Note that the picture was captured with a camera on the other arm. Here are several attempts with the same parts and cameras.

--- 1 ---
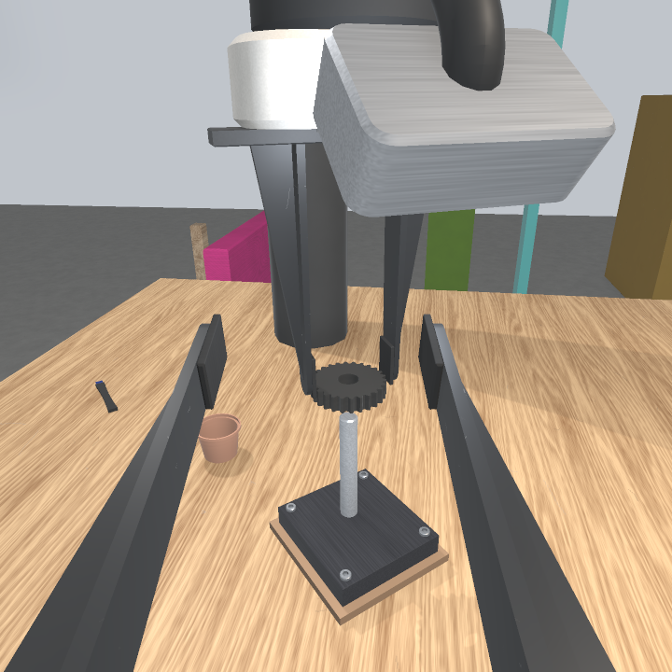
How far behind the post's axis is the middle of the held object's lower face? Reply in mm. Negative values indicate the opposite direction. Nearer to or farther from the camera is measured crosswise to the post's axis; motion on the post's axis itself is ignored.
0.0

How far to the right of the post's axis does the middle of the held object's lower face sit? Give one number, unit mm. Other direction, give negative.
0.0

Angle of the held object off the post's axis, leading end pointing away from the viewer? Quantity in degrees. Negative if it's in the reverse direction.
0

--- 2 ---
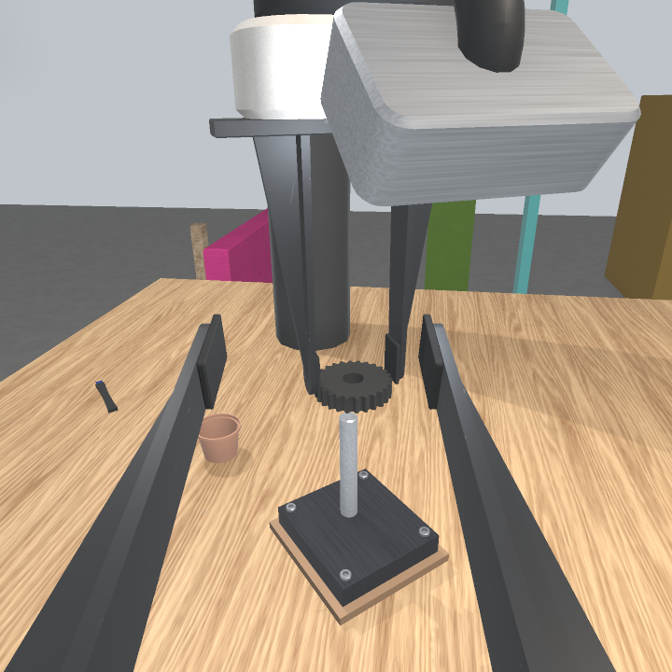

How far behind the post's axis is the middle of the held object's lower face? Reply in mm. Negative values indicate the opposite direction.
-5.3

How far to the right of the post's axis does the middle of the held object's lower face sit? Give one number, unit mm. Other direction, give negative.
2.3

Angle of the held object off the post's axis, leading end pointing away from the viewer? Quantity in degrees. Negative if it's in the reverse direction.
0

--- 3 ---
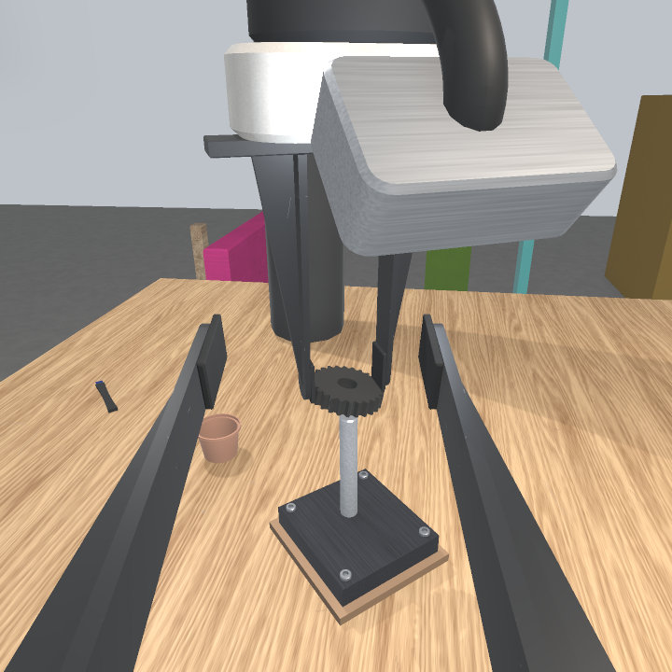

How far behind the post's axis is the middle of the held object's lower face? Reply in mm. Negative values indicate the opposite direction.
0.6

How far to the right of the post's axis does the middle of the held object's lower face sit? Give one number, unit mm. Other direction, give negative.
-1.9

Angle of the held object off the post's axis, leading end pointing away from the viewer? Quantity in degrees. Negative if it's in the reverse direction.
-1

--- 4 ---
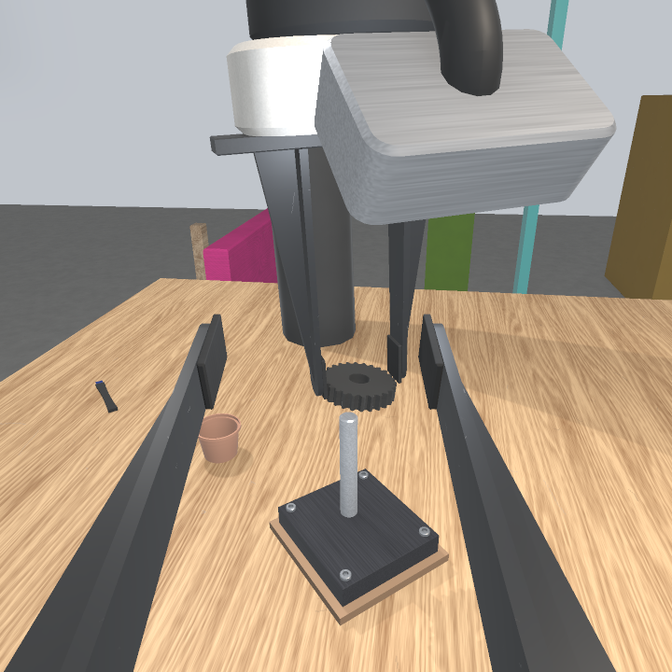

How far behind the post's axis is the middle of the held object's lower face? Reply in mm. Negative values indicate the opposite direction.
1.8

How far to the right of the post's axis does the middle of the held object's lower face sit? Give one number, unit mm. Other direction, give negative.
4.6

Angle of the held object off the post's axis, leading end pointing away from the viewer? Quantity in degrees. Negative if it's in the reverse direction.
-2
